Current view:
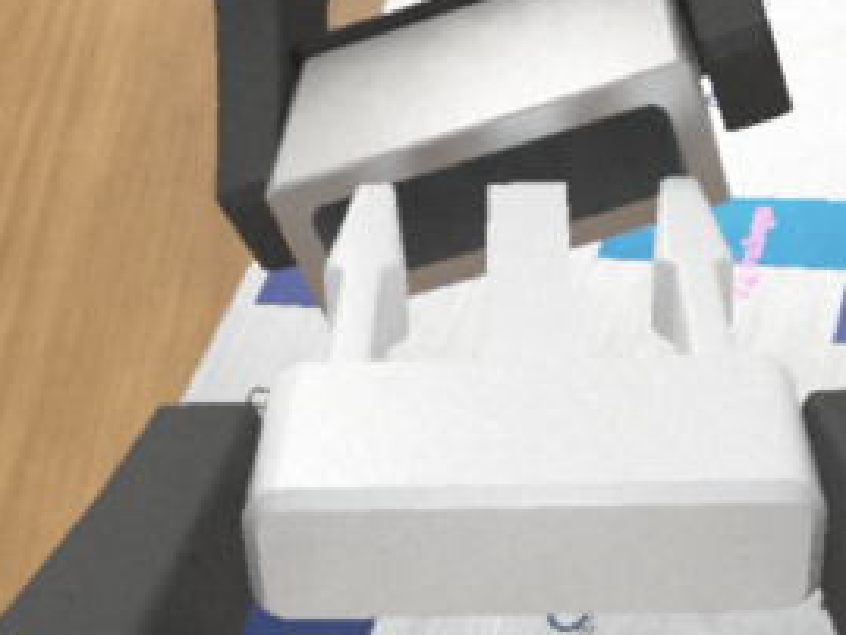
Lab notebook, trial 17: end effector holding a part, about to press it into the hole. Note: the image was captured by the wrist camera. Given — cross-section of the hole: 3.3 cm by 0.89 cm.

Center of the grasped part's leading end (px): (528, 221)
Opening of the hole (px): (498, 198)
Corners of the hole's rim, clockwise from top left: (305, 210), (664, 98), (693, 186), (343, 290)
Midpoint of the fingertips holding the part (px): (532, 469)
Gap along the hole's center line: 5 mm
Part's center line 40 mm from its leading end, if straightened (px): (535, 538)
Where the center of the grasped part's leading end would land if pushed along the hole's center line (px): (527, 191)
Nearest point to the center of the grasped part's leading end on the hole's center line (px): (498, 228)
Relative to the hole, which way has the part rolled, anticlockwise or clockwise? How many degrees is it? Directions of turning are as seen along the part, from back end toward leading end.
Clockwise, 18°
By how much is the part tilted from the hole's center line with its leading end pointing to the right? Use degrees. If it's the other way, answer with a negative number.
0
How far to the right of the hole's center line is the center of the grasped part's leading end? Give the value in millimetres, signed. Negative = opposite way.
3
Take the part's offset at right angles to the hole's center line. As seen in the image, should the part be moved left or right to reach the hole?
Left
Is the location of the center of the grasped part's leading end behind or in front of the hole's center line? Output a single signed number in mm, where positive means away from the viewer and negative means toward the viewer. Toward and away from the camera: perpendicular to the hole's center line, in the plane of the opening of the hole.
-1
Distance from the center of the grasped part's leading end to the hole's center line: 3 mm
